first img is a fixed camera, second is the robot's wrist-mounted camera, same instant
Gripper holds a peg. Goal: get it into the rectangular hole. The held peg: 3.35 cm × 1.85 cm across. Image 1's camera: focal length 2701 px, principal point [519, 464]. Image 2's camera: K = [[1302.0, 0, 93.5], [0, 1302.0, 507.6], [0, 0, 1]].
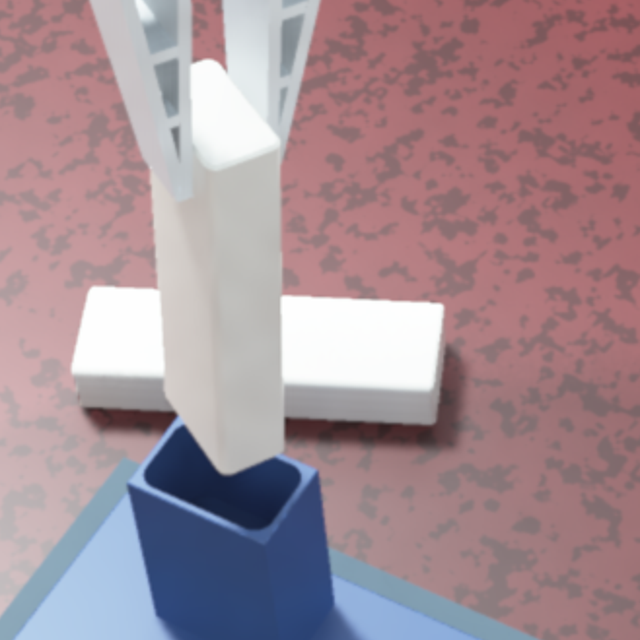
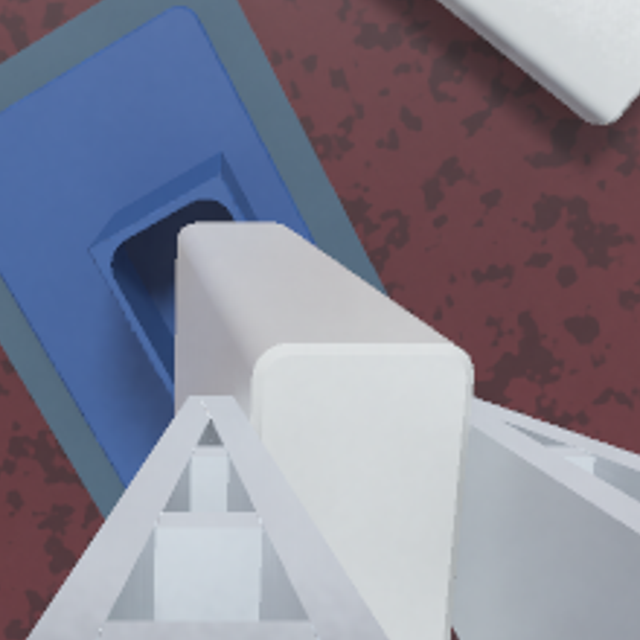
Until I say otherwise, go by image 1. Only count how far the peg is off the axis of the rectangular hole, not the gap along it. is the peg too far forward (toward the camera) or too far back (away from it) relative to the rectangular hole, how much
too far back, 3 mm

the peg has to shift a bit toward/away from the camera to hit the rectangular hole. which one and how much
toward, 3 mm

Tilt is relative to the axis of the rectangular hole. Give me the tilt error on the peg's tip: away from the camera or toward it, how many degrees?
Toward the camera, 3°

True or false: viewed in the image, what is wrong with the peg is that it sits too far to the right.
True

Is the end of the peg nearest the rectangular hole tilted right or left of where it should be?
left

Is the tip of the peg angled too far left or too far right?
Too far left

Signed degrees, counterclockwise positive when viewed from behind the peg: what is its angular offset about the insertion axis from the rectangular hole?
-30
